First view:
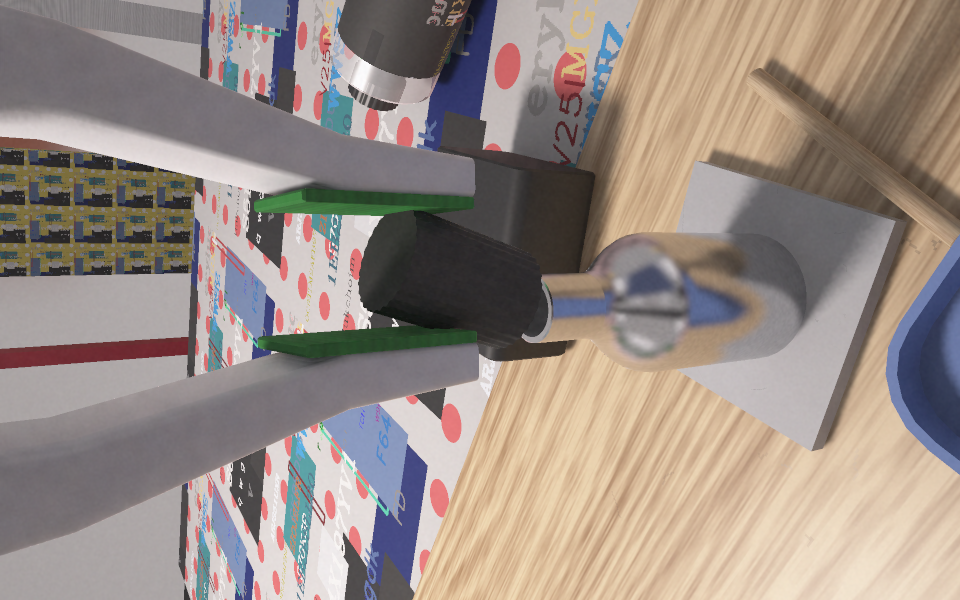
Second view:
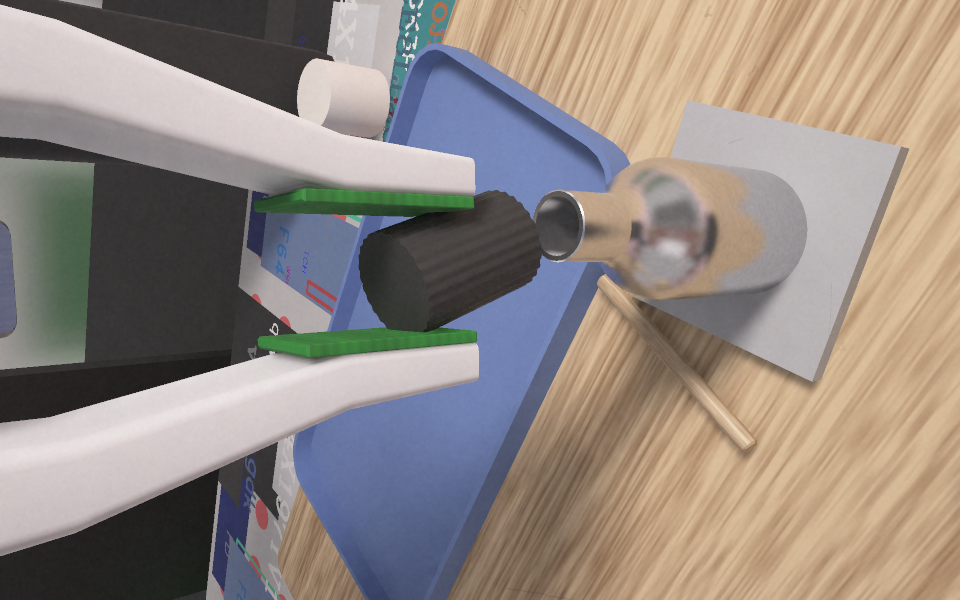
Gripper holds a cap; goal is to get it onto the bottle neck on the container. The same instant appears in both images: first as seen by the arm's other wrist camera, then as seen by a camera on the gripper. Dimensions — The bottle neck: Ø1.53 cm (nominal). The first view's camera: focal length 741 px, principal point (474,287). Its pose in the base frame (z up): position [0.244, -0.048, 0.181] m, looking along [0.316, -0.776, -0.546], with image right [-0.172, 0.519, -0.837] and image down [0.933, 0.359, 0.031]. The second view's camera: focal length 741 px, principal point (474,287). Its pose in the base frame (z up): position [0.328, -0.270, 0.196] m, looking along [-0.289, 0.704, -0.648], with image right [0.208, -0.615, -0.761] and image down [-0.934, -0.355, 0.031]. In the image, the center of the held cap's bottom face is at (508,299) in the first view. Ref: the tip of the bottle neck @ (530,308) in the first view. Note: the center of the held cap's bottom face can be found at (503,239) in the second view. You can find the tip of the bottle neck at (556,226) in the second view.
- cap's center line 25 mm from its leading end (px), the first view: (405,263)
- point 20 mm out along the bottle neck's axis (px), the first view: (453,313)
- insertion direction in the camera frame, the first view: [0.84, -0.03, 0.55]
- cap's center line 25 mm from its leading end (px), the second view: (410,278)
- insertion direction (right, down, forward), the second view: [0.76, -0.03, 0.65]
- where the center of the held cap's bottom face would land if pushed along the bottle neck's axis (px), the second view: (537,239)
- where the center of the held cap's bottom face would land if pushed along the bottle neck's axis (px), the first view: (546,297)
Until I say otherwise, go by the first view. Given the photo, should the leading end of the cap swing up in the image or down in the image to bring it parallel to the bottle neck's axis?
up
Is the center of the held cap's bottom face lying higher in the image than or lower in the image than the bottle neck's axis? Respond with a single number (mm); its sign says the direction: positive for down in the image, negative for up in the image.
-2.3
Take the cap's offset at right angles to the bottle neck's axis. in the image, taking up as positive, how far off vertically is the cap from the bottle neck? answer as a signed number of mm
+2.3 mm
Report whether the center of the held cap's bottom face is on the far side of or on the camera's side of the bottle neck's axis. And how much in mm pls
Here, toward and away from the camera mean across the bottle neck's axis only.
camera's side, 5.8 mm
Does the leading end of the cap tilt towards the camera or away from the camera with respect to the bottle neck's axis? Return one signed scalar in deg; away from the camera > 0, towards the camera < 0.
1.5
